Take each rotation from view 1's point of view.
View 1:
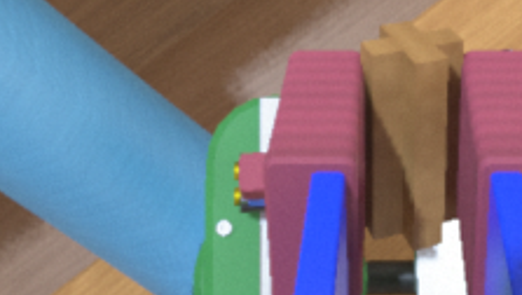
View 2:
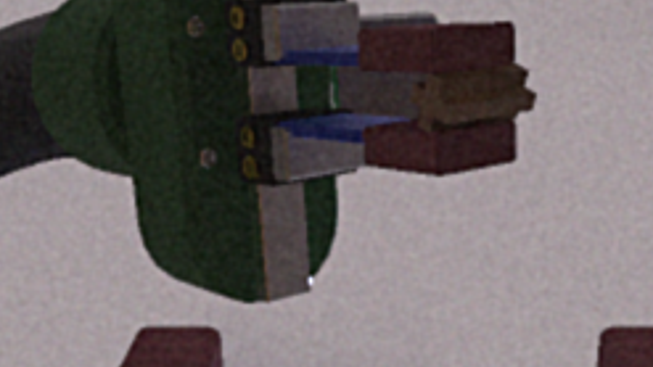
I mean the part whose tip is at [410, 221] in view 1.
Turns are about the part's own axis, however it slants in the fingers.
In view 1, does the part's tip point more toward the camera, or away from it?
away
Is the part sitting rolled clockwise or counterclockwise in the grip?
counterclockwise
